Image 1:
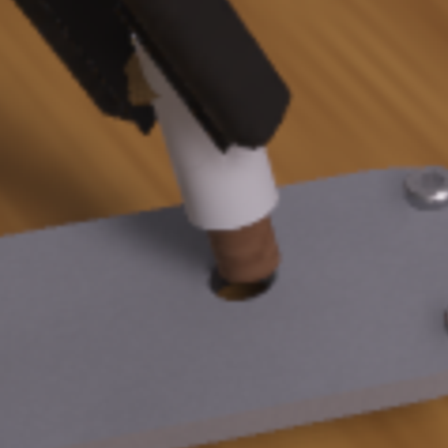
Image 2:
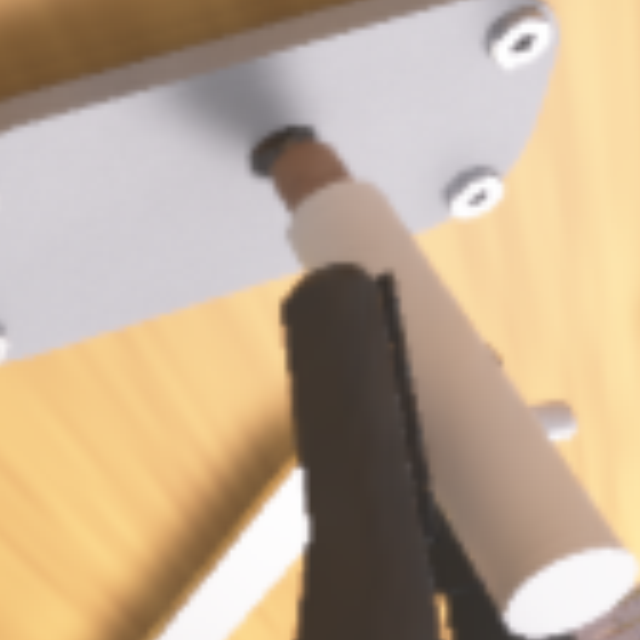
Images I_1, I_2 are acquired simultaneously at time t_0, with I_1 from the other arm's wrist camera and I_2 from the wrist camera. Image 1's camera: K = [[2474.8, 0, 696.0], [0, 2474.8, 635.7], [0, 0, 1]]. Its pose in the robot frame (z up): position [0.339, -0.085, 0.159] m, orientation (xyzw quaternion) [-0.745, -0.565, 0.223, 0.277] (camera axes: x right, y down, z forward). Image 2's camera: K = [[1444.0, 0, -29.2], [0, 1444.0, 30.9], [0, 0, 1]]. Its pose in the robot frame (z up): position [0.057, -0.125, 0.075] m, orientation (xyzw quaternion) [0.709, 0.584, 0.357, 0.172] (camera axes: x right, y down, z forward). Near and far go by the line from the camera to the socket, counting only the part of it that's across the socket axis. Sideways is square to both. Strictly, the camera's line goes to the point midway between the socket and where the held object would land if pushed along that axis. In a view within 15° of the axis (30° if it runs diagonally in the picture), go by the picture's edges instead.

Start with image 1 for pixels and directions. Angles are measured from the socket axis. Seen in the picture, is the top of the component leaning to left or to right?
left
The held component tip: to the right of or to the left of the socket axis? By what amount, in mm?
1.1 mm right
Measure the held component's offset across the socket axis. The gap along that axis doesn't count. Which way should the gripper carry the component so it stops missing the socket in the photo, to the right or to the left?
It should carry it to the left.
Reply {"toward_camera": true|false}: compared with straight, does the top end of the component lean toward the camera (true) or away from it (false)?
{"toward_camera": false}
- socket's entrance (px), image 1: [241, 277]
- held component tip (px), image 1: [250, 266]
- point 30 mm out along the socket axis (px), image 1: [186, 8]
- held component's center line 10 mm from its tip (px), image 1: [223, 174]
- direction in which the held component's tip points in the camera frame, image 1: [0.13, 0.74, 0.66]
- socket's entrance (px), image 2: [283, 153]
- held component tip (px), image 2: [303, 166]
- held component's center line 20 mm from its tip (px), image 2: [414, 344]
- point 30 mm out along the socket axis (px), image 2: [479, 463]
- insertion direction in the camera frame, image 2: [-0.30, -0.66, 0.69]
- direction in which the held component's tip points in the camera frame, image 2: [-0.22, -0.57, 0.79]
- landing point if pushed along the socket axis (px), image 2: [294, 153]
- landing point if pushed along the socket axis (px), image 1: [253, 278]
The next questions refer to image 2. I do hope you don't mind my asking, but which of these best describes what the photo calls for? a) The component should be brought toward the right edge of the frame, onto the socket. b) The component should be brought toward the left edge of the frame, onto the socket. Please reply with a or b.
b
